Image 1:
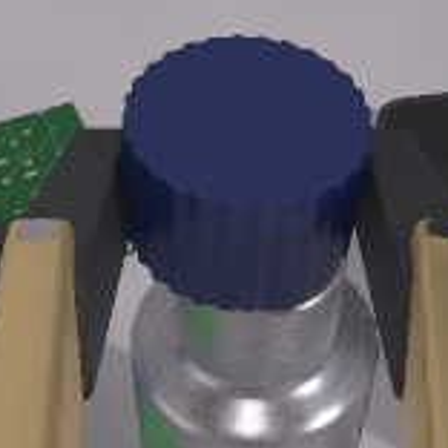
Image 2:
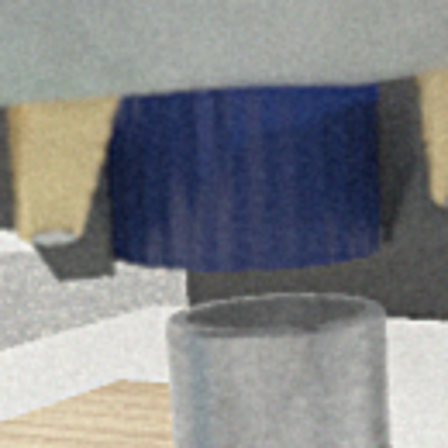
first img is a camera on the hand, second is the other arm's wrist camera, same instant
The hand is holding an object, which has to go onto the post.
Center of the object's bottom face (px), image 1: (240, 218)
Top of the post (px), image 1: (260, 241)
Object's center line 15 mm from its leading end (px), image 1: (245, 146)
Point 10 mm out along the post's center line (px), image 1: (262, 198)
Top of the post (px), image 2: (275, 312)
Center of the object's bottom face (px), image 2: (245, 250)
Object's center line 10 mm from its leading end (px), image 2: (243, 168)
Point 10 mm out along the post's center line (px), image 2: (270, 232)
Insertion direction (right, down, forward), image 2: [0.06, 0.98, 0.19]
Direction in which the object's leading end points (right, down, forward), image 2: [0.03, 0.98, 0.19]
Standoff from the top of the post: 8.3 mm
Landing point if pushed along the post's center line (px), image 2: (249, 317)
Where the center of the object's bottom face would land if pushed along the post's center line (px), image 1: (238, 253)
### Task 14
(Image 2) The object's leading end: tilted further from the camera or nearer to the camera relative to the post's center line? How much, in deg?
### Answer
0 deg
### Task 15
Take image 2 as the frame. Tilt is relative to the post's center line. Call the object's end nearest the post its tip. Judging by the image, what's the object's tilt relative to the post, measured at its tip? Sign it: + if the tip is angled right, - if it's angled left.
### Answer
-2°
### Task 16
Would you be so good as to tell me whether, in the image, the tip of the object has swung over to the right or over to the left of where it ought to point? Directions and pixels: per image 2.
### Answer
It has swung 2° over to the left.
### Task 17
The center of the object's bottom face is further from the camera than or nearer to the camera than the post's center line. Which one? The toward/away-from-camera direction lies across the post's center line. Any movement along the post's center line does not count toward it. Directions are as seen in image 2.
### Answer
Nearer
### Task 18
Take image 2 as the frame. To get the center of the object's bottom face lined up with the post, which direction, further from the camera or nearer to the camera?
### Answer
Further
